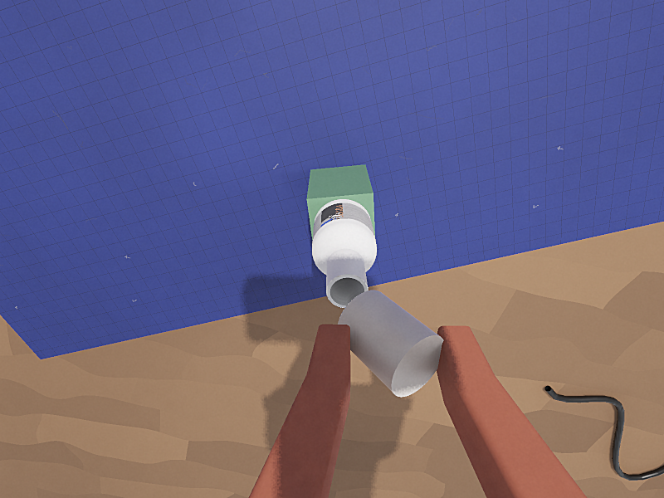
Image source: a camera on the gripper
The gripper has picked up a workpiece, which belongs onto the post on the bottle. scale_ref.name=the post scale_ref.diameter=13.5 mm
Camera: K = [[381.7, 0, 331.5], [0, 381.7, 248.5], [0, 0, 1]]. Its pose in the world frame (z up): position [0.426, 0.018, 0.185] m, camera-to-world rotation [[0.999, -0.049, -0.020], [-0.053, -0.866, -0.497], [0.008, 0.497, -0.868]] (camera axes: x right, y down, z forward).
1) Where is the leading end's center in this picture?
[362, 317]
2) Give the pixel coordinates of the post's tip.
[347, 292]
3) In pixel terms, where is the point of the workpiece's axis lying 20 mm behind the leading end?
[409, 358]
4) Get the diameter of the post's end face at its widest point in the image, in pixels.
42 px
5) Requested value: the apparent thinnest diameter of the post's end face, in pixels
34 px
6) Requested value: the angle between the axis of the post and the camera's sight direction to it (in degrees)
36.4°
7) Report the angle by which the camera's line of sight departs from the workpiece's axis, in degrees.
53.4°
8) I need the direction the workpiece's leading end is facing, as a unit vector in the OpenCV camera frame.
[-0.56, -0.40, 0.72]
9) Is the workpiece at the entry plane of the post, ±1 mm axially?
no
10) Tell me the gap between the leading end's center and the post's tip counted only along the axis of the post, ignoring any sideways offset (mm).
11 mm
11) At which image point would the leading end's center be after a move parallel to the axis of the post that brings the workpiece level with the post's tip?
[359, 294]
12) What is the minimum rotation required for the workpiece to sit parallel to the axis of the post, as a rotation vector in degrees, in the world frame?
[-1, -34, 0]
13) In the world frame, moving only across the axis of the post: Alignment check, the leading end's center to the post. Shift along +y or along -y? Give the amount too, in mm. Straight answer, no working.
+y, 1 mm
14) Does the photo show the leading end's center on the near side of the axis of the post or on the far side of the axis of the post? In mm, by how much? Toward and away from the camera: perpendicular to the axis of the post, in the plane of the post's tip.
far side, 1 mm
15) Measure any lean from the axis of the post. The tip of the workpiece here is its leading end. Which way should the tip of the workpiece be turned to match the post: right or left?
Right
